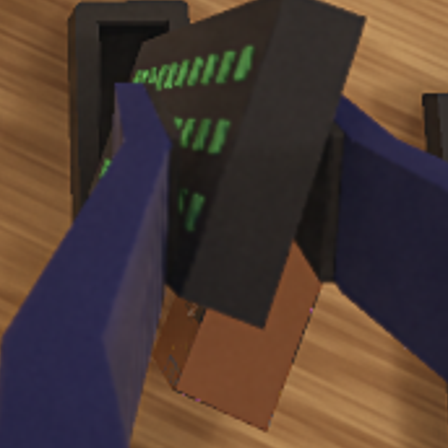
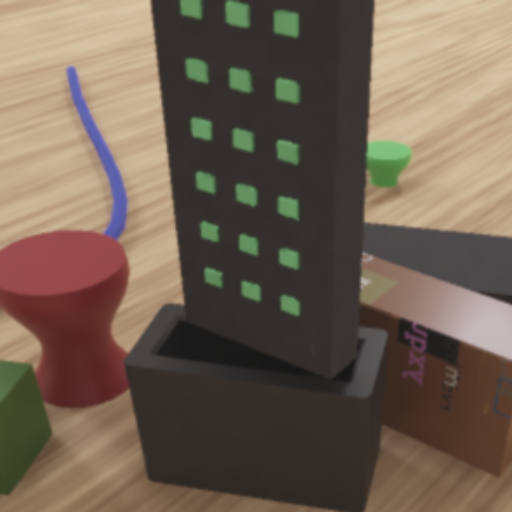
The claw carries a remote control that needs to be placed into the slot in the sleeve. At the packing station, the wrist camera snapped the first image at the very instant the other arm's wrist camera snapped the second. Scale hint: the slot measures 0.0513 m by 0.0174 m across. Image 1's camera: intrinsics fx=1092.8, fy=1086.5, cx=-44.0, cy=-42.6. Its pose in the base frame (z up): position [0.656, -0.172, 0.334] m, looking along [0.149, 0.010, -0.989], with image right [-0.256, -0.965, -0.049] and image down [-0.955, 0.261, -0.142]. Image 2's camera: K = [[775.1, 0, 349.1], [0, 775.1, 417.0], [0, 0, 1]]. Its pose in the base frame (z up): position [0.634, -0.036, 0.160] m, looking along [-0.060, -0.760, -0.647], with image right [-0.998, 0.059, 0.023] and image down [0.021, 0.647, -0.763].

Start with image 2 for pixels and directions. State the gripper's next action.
Turn the remote control 21° counterclockwise, as seen from its tail end. Move the remote control 2.7 mm left. Then guide it straight in.

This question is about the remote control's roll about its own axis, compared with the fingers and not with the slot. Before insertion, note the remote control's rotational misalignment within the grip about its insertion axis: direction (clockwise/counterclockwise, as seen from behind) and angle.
Clockwise, 21°
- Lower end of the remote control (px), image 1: (135, 132)
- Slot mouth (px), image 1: (135, 121)
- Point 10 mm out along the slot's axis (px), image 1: (139, 121)
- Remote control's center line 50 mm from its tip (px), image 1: (169, 138)
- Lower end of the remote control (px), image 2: (269, 339)
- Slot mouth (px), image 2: (259, 346)
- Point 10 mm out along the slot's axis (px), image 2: (257, 314)
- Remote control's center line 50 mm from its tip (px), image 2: (262, 146)
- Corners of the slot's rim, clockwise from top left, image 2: (178, 316), (361, 340), (349, 379), (154, 352)
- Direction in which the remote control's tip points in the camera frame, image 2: [-0.04, 0.78, 0.62]
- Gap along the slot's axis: 3.1 mm
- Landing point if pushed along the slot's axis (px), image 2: (270, 349)
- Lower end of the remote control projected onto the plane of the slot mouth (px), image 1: (133, 132)

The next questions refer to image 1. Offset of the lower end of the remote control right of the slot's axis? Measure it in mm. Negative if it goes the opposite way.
-0.5
